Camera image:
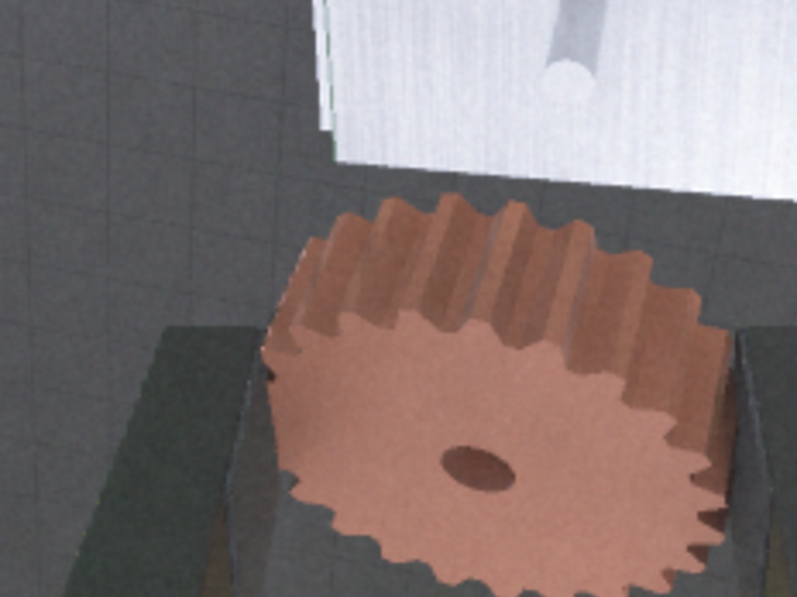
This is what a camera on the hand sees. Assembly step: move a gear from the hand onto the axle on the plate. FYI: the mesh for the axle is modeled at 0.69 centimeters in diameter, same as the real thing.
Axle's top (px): [568, 82]
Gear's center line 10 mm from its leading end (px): [486, 438]
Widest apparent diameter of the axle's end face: 53 px
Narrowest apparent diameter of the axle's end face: 44 px
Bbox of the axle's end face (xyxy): [542, 60, 594, 104]
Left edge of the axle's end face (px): [542, 77]
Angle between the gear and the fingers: 19 degrees
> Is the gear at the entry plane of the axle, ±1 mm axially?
No
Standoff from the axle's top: 51 mm
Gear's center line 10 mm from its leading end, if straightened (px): [497, 426]
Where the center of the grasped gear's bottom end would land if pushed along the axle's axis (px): [568, 76]
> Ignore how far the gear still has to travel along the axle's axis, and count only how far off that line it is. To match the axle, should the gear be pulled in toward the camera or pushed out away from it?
Pushed out
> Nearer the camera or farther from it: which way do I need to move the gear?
Farther from it.
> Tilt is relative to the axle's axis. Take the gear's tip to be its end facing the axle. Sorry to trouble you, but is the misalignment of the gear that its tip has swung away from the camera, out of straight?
No
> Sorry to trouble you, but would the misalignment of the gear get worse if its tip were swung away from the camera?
No
